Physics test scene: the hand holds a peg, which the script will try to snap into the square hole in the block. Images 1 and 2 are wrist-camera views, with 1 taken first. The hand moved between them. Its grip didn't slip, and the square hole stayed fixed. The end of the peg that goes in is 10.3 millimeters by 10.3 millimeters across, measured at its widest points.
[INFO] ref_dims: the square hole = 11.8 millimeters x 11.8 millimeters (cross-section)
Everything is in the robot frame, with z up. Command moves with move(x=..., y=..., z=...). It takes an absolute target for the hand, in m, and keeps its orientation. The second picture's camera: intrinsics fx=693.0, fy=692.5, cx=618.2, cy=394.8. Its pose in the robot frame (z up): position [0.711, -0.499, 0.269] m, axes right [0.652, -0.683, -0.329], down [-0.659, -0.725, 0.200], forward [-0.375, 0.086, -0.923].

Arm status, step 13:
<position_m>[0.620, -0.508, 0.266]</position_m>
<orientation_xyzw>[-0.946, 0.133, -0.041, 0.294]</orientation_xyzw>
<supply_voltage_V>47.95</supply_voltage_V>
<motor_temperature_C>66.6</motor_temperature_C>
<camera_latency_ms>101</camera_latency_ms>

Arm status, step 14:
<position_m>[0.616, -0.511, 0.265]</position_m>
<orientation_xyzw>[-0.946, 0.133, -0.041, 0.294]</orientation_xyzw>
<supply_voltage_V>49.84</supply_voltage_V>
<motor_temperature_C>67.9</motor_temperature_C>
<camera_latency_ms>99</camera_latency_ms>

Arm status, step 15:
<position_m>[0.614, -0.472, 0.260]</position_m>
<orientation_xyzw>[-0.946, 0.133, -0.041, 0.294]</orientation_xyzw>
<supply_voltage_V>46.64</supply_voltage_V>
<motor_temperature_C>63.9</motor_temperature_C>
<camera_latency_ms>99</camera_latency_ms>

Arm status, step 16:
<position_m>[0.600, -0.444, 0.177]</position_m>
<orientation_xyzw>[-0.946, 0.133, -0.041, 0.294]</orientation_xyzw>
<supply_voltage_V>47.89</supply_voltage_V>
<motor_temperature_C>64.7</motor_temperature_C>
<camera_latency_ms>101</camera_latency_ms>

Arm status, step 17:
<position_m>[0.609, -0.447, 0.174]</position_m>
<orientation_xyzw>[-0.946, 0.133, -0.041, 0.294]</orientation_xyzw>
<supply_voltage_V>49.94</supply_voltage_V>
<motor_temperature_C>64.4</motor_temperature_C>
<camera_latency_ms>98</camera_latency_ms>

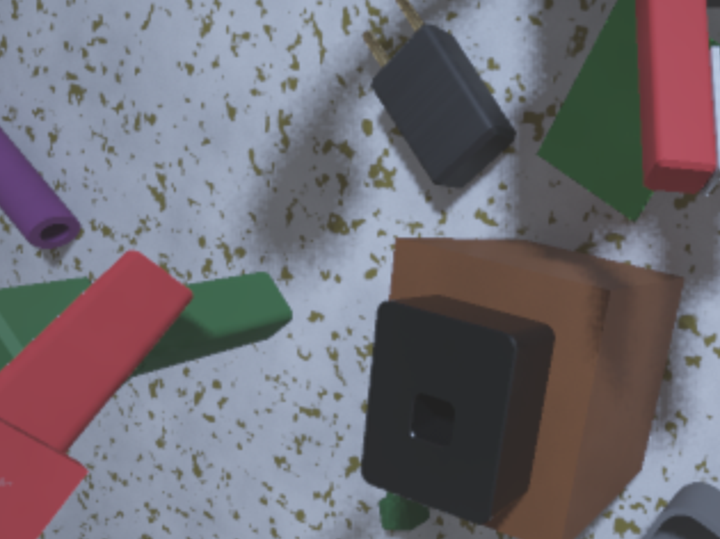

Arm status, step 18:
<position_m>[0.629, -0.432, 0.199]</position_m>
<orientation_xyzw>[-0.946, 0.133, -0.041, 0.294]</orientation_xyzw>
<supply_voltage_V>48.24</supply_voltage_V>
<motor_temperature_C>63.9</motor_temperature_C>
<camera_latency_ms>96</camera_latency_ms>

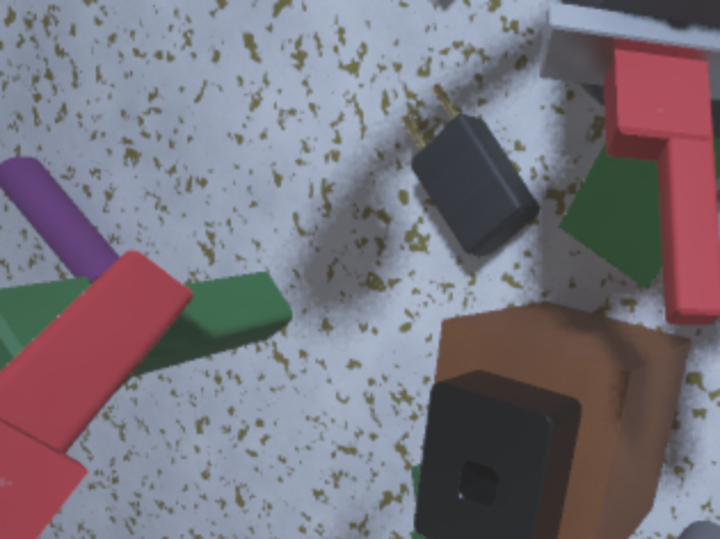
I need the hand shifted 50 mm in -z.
move(x=0.629, y=-0.432, z=0.149)
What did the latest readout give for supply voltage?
48.24 V
